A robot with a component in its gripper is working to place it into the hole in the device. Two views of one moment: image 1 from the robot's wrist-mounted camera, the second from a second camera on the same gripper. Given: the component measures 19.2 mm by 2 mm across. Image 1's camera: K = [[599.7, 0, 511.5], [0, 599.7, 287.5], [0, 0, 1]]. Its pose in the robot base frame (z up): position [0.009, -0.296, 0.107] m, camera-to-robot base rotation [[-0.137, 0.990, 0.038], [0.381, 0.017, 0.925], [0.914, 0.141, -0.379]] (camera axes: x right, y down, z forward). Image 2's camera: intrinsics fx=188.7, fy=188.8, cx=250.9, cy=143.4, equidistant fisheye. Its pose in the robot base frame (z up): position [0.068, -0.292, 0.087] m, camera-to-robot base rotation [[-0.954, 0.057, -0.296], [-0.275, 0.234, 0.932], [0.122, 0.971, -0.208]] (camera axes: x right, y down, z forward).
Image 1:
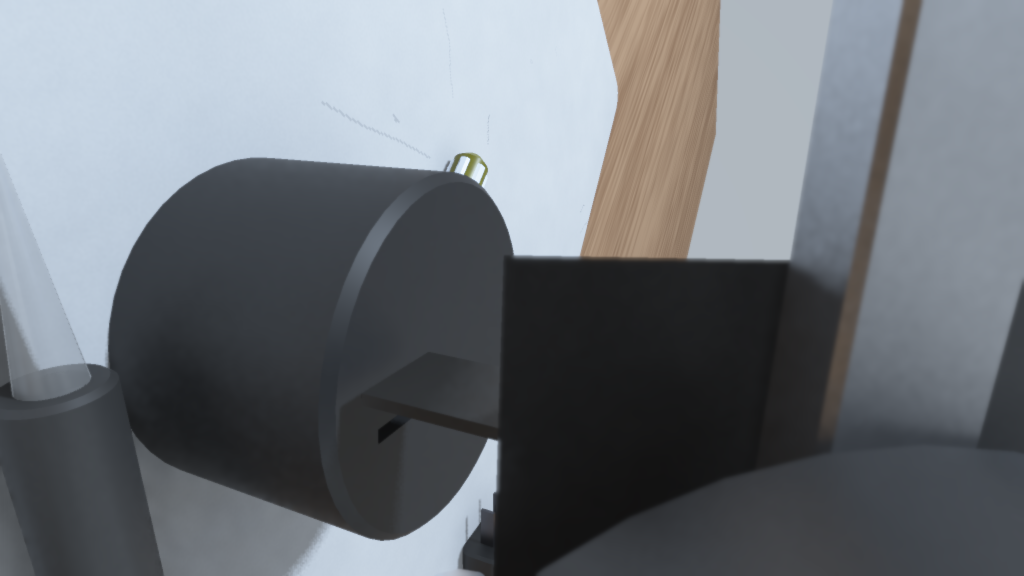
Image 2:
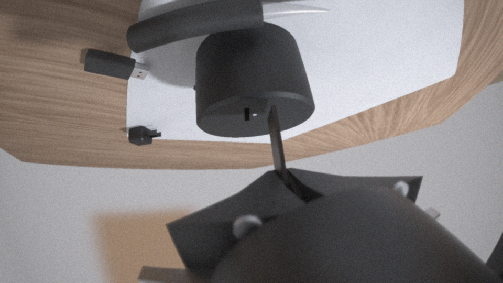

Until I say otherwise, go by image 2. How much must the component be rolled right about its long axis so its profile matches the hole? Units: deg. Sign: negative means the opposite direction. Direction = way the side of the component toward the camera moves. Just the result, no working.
0

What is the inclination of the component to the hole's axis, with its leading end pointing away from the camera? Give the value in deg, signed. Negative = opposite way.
0

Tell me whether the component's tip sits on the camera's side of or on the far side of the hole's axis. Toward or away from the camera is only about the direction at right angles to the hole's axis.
camera's side
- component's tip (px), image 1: (397, 376)
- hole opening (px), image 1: (410, 412)
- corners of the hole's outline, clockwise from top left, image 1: (377, 429), (437, 384), (437, 397), (378, 444)
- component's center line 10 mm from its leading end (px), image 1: (449, 388)
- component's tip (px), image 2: (271, 112)
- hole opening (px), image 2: (247, 115)
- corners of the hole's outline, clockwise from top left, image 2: (244, 108), (249, 107), (249, 120), (244, 121)
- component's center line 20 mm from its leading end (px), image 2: (277, 151)
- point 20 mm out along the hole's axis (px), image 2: (251, 150)
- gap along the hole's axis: 3 mm
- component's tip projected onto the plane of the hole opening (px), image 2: (270, 106)
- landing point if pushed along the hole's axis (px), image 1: (379, 372)

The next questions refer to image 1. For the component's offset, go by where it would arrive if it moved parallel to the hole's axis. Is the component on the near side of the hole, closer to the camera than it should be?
Yes

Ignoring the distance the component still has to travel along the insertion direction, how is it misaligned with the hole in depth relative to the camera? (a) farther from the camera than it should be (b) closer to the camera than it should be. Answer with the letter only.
b
